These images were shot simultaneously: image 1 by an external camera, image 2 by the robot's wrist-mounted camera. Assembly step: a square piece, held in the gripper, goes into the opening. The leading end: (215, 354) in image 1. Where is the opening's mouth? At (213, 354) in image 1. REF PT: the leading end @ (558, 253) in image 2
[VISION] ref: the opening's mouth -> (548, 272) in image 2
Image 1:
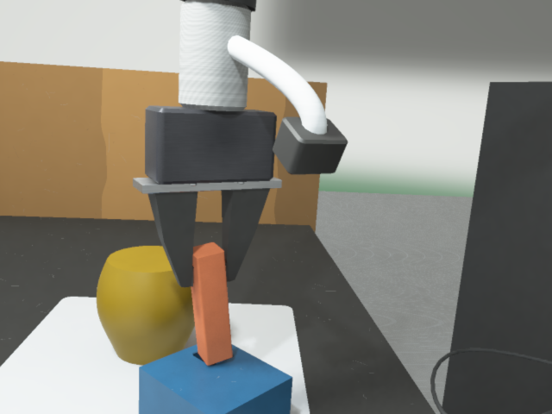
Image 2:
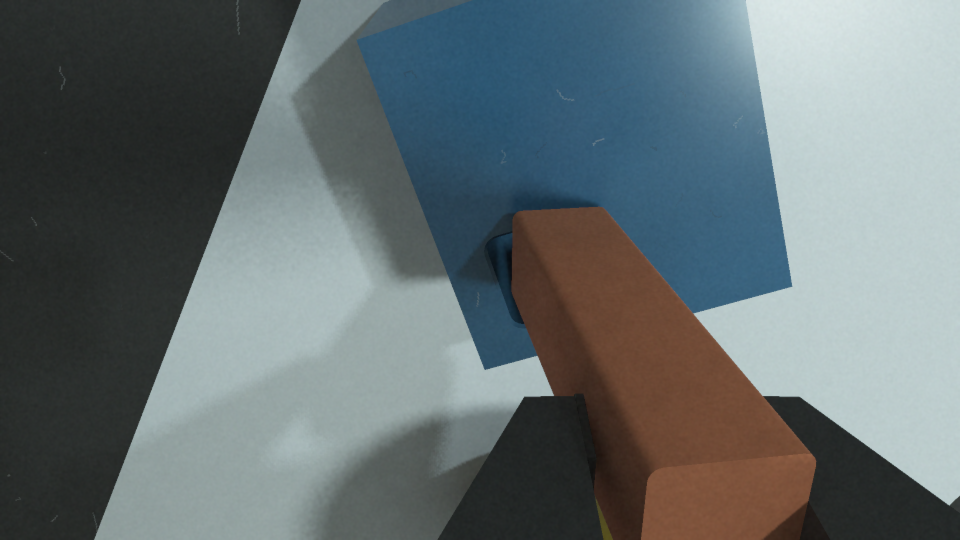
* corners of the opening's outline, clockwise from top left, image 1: (191, 353), (215, 344), (235, 355), (211, 365)
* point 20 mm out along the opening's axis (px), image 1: (214, 330)
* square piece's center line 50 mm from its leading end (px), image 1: (209, 294)
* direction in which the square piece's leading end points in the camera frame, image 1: [0.04, 0.94, 0.32]
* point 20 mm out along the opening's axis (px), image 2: (556, 317)
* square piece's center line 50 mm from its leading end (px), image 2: (631, 375)
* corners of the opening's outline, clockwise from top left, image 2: (483, 242), (586, 212), (611, 301), (514, 328)
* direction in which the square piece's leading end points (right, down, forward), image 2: [-0.14, -0.41, 0.90]
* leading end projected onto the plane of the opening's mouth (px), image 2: (557, 245)
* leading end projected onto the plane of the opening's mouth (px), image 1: (214, 359)
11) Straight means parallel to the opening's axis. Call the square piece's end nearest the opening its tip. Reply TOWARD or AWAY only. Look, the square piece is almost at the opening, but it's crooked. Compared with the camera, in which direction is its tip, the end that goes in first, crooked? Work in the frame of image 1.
AWAY
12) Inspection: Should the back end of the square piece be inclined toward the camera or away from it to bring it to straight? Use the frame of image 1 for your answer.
The back end should be inclined 6° away from the camera.
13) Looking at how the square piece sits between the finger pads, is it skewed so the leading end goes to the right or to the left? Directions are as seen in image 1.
right
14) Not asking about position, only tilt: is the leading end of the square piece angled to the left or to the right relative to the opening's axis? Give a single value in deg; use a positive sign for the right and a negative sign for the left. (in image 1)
+7
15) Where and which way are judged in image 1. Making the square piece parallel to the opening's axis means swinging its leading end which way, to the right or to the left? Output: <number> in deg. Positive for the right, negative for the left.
-7
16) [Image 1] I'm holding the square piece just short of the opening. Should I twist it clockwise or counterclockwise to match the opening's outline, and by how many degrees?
Counterclockwise, 18 degrees.
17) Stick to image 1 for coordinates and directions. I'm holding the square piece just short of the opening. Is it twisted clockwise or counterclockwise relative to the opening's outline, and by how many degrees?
Clockwise, 18 degrees.
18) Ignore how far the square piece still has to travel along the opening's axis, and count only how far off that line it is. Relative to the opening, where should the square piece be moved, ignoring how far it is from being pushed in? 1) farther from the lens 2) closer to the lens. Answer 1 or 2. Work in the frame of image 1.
1
